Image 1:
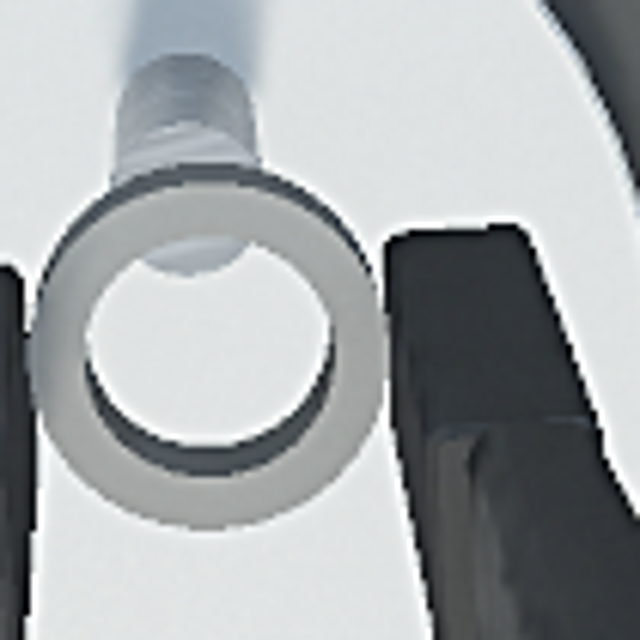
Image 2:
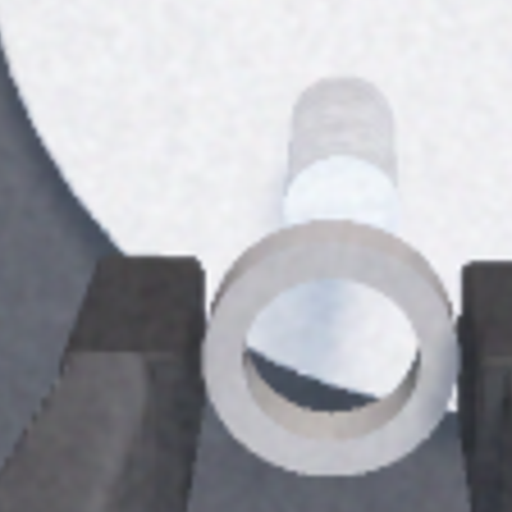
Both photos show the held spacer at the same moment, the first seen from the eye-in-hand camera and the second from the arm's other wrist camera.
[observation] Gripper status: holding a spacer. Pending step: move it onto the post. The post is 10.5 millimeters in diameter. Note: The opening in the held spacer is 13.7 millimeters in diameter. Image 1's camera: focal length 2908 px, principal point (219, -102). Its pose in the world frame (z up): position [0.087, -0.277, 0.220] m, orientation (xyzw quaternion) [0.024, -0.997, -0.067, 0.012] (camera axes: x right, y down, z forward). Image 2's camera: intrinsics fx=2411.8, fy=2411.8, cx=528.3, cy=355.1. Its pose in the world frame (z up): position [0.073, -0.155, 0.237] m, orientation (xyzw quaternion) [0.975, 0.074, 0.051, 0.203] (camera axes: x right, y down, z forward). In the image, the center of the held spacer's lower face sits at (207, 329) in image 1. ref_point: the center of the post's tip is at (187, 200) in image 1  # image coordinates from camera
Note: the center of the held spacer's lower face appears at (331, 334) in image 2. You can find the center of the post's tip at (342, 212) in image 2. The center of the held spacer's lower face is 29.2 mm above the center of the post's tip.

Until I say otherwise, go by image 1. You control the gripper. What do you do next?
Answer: It's lined up and straight, so slide it straight on.
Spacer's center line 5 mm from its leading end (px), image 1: (209, 355)
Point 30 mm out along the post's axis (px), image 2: (342, 343)
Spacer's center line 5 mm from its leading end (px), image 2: (331, 359)
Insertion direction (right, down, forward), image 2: [-0.07, -0.40, 0.91]
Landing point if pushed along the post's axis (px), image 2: (333, 207)
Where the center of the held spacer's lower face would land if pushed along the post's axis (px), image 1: (200, 206)

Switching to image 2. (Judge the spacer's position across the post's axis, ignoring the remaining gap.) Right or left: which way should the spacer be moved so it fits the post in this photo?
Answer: right

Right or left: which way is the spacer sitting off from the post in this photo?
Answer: left
